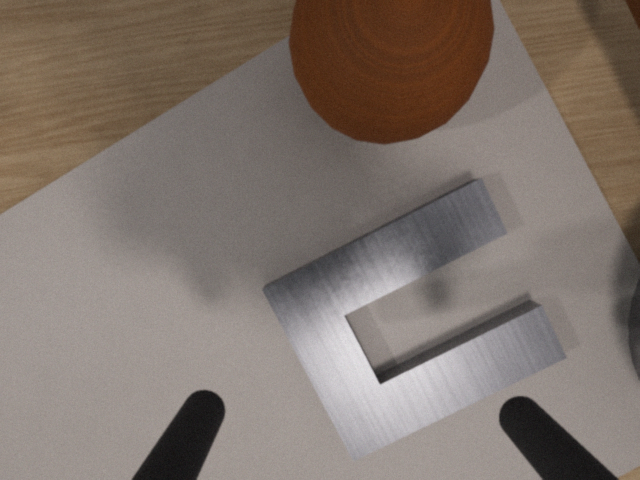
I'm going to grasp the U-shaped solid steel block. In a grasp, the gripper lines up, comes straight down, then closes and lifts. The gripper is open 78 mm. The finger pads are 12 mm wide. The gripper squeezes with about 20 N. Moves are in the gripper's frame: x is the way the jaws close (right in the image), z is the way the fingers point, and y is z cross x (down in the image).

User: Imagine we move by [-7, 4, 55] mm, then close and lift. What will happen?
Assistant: A finger hits the U-shaped solid steel block on the way in.

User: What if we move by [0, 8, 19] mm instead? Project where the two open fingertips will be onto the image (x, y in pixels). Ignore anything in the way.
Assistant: [239, 402] and [471, 406]
